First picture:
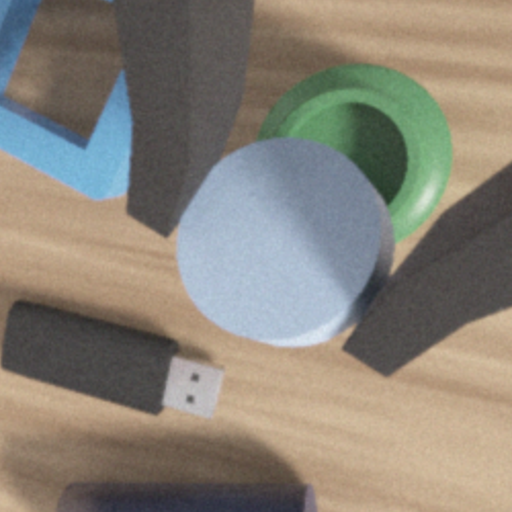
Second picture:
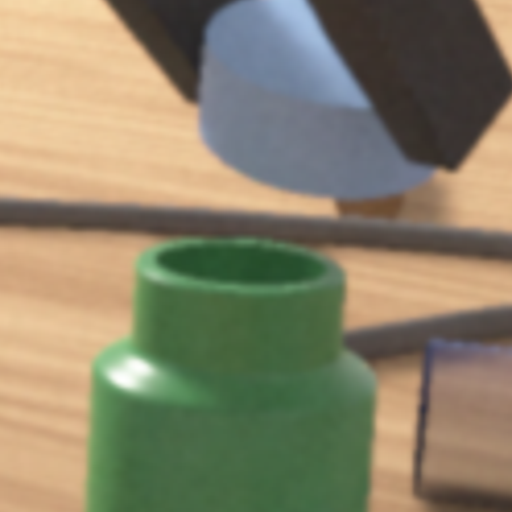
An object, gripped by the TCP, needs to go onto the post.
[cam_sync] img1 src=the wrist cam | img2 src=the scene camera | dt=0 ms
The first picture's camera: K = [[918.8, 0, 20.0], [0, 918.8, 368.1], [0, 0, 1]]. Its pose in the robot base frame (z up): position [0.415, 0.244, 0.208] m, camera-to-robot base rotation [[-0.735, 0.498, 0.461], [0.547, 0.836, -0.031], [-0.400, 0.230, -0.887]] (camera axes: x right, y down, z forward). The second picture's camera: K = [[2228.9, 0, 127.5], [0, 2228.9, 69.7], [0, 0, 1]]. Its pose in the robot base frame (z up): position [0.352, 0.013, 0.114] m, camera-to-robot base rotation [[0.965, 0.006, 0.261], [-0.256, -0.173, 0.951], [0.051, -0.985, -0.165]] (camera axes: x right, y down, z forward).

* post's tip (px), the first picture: [341, 165]
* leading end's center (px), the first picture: [294, 252]
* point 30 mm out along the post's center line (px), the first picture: [320, 172]
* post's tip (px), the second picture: [241, 263]
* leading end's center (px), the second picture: [320, 137]
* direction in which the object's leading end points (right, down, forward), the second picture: [-0.08, 0.89, 0.46]
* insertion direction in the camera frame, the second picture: [-0.05, 0.98, 0.17]
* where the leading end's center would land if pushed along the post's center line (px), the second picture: [313, 245]
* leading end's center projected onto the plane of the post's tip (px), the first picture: [305, 243]

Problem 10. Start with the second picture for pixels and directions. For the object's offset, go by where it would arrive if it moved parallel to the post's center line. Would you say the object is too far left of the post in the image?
No

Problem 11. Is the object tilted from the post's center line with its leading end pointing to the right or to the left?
left

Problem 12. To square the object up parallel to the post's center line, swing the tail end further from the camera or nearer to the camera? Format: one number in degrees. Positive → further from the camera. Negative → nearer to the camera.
17

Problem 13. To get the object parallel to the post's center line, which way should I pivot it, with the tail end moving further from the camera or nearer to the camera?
further

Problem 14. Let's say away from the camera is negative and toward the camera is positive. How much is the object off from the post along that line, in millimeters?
-10.6 mm

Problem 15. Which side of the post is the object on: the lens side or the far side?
the far side
